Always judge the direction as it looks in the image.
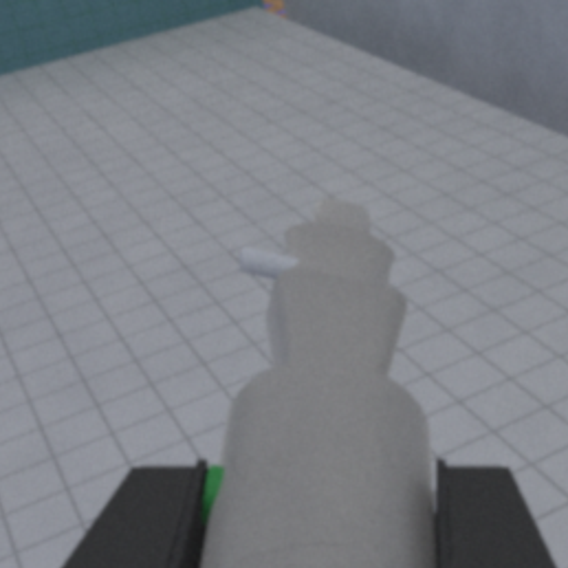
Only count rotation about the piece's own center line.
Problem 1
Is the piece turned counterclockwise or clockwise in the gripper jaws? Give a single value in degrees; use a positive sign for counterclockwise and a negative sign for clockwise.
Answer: -15
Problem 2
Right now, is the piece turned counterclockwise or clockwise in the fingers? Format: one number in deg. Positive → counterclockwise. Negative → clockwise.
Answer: -15
